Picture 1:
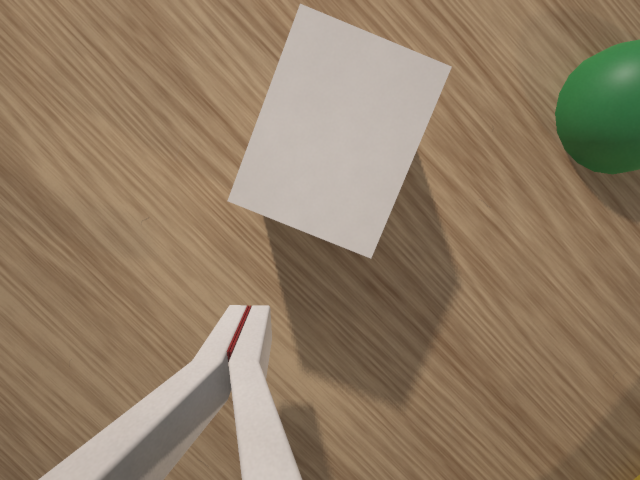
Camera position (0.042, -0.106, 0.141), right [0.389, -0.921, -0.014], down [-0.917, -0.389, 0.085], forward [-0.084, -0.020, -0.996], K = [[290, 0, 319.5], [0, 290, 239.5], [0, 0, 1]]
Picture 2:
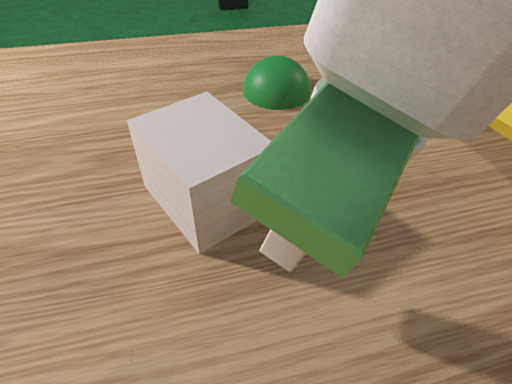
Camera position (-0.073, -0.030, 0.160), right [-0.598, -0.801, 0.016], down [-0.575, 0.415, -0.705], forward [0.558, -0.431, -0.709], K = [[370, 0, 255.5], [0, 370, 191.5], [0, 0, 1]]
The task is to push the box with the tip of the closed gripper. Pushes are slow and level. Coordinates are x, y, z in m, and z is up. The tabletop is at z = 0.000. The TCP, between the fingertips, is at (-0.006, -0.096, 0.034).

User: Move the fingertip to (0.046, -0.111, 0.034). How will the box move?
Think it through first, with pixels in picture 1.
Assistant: The push goes from (250, 322) to (340, 211).
In picture 1, it goes mostly up.
The center of mass is at (334, 152). Projected to the push's height, it's at (335, 146).
The push's line passes right of the center of mass.
Pushing up, right of the center of mass, turns it counterclockwise.
Answer: It slides, and turns counterclockwise by about 20° (seen from above).

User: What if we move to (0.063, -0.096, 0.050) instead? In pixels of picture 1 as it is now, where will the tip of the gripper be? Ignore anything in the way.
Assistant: (321, 139)

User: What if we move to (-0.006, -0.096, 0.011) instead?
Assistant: (262, 304)

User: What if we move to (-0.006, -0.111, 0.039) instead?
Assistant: (284, 343)

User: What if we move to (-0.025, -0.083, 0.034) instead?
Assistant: (201, 353)
